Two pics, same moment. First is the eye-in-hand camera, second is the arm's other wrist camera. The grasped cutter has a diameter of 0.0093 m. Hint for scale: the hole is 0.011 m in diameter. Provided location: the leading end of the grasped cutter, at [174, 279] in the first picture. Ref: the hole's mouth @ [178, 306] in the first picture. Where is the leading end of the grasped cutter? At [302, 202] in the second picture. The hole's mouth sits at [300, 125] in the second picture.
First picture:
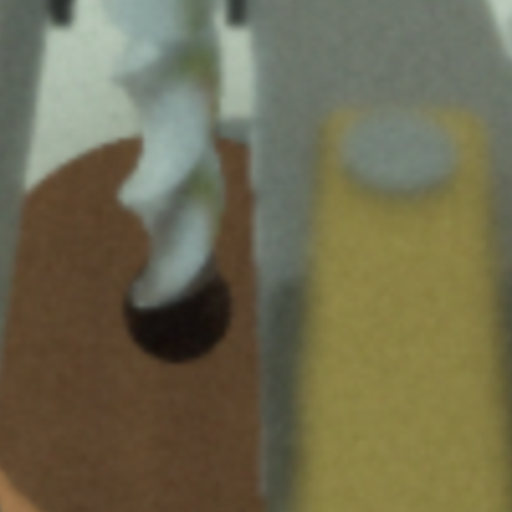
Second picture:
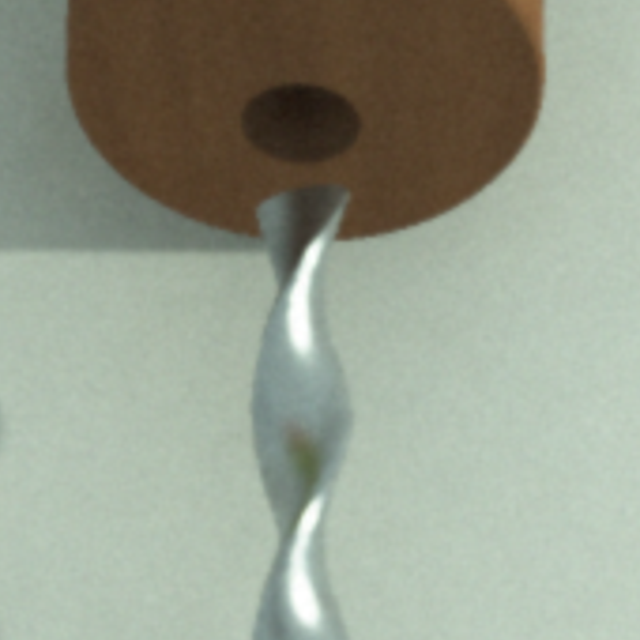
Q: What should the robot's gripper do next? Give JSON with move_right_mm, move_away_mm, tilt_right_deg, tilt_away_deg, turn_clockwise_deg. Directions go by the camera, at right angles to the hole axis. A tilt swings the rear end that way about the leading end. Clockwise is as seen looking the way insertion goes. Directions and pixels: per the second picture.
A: {"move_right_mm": -0.2, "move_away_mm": 0.0, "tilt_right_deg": 0, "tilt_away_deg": 0, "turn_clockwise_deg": 0}
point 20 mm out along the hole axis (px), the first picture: [174, 227]
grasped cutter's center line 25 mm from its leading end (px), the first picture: [169, 170]
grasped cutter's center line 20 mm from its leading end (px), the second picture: [302, 416]
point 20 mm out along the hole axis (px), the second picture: [300, 338]
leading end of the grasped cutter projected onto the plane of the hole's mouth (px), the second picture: [302, 125]
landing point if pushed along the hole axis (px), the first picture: [175, 306]
